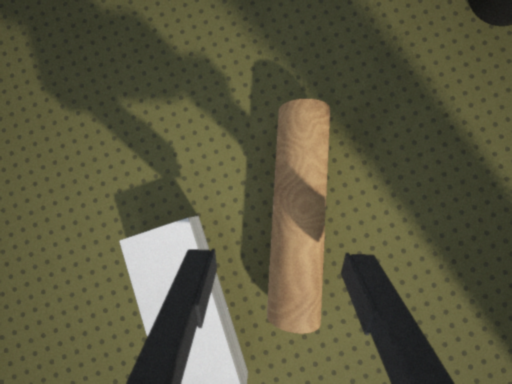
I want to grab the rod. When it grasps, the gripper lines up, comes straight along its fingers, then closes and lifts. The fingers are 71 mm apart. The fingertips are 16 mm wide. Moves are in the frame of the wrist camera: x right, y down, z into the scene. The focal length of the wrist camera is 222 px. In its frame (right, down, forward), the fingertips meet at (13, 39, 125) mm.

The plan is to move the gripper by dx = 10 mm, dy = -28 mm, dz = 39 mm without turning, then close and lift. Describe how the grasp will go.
It's held firmly, and lifts cleanly.

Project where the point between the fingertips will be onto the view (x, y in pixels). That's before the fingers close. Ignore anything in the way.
(287, 206)

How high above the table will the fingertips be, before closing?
9 mm

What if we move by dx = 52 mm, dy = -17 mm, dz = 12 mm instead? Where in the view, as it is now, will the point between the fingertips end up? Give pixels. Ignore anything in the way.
(361, 227)

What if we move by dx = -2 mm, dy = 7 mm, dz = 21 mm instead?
(271, 261)

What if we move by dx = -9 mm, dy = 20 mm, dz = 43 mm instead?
(261, 270)

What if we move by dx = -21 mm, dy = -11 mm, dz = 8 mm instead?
(242, 238)

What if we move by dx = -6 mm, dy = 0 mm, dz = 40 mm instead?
(264, 244)

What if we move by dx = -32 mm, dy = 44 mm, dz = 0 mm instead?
(221, 338)
